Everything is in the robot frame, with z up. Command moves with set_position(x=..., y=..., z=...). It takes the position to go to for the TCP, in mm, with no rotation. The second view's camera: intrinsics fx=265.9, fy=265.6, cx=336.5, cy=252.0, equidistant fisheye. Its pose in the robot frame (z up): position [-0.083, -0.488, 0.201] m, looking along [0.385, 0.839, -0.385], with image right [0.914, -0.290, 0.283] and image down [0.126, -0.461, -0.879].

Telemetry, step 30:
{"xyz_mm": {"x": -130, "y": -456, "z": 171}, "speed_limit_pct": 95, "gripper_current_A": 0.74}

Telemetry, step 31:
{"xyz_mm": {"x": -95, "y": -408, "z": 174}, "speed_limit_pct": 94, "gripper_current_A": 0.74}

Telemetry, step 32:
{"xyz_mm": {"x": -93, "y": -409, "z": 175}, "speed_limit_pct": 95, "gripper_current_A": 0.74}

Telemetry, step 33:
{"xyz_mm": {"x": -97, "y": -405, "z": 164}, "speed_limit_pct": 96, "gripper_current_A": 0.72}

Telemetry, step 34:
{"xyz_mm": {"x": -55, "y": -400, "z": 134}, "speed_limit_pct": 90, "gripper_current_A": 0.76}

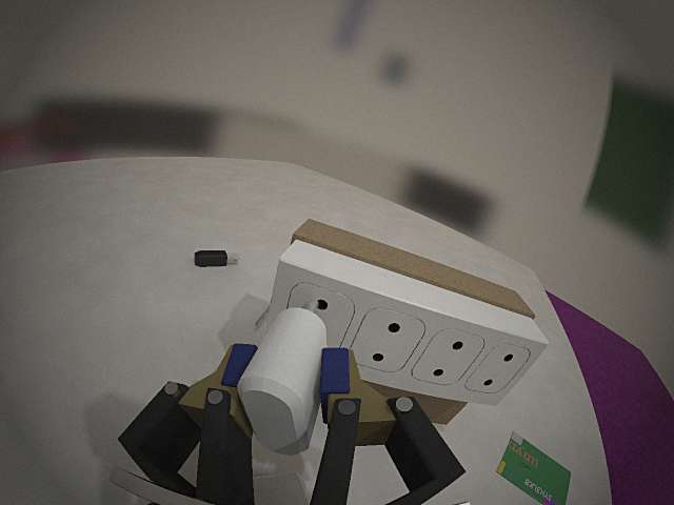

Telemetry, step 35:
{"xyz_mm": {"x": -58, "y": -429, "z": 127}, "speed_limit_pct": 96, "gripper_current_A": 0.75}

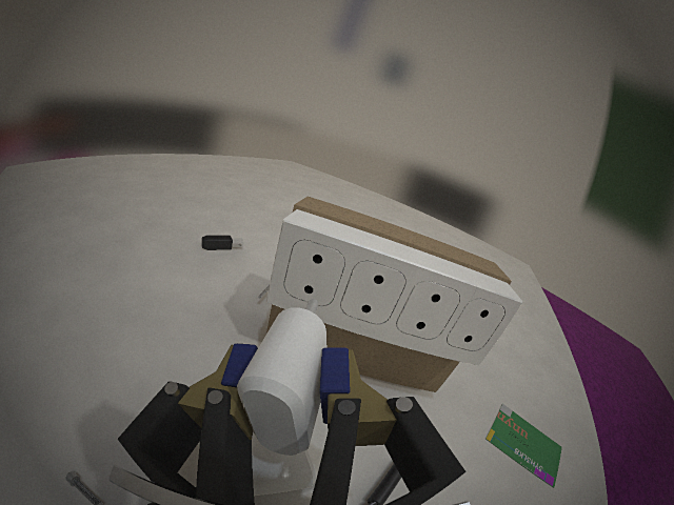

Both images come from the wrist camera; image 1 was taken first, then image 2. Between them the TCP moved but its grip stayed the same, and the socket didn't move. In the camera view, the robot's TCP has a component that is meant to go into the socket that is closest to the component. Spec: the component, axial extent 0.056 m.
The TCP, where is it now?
{"x": -58, "y": -429, "z": 127}

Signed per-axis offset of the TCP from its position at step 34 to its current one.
{"x": -3, "y": -29, "z": -7}
